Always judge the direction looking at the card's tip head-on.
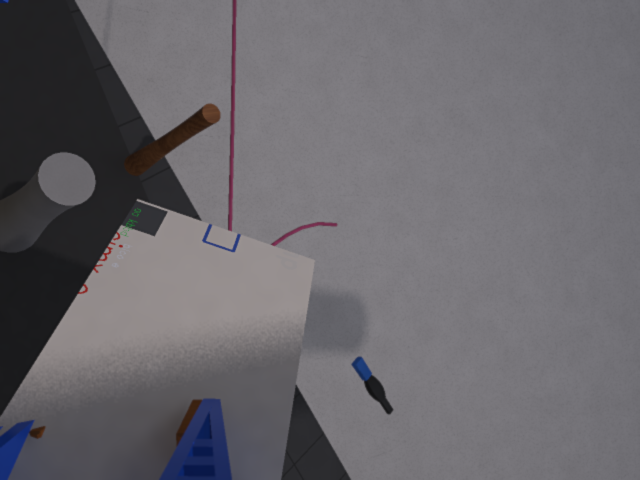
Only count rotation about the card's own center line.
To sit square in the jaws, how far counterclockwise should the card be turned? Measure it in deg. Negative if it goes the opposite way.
-19.6
